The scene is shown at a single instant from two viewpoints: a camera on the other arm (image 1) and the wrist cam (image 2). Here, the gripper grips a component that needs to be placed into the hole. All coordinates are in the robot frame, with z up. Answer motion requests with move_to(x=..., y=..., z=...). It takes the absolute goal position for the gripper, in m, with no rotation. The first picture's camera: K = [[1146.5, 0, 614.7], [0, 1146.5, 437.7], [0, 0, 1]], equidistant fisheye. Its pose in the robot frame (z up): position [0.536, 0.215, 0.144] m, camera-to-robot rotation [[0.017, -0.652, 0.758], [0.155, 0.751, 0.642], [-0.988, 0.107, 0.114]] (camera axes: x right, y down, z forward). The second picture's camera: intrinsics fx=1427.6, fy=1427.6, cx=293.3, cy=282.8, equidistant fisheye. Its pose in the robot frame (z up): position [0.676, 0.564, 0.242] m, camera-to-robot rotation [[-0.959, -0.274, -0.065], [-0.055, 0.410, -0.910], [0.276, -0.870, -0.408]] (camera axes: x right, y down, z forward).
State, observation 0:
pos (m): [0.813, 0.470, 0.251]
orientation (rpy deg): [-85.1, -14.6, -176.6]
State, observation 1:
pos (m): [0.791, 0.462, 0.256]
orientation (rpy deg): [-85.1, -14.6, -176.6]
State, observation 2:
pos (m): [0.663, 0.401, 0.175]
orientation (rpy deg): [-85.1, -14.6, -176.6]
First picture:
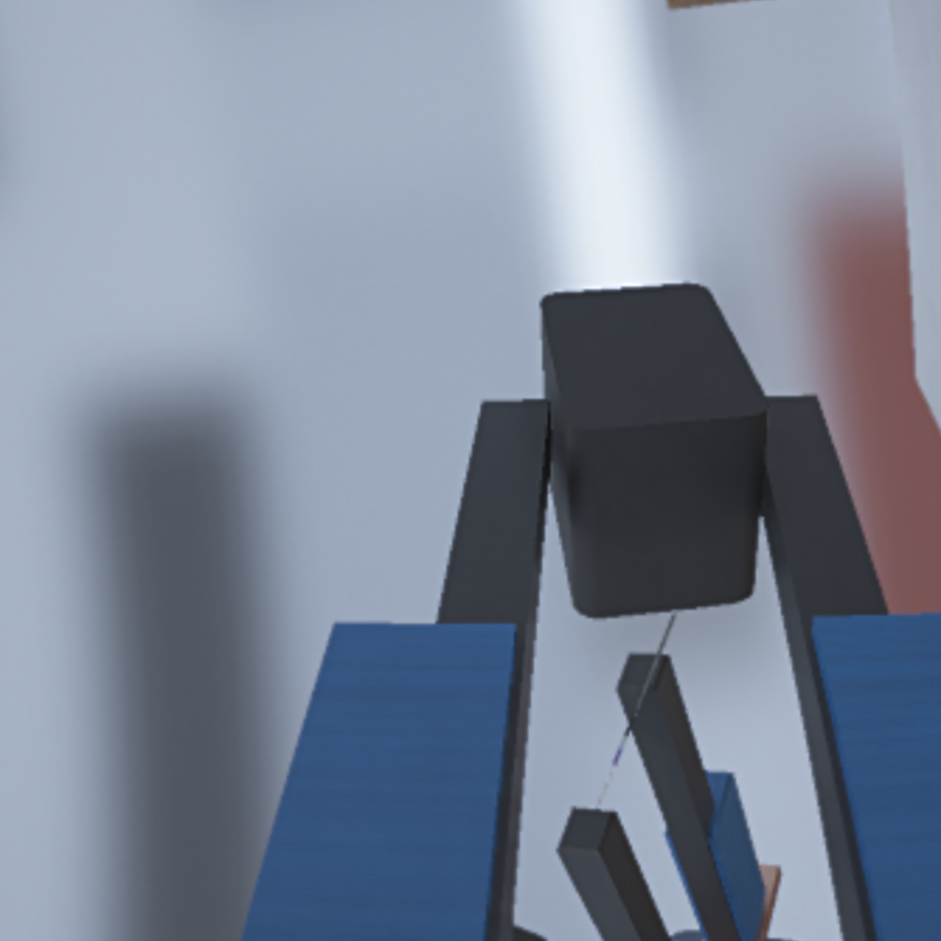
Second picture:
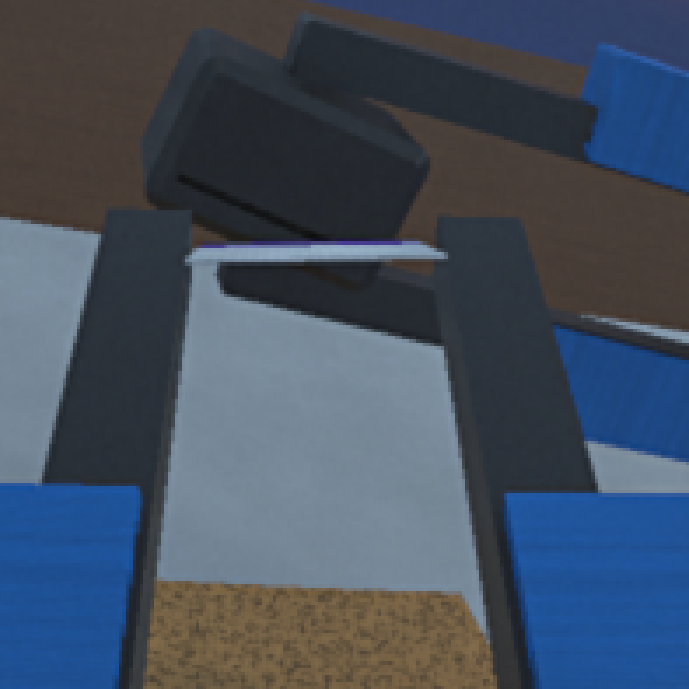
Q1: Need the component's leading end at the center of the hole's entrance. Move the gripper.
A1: move_to(x=0.669, y=0.372, z=0.165)
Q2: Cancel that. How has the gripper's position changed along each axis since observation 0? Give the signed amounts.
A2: [-0.150, -0.069, -0.076]
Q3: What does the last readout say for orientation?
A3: [-85.1, -14.6, -176.6]
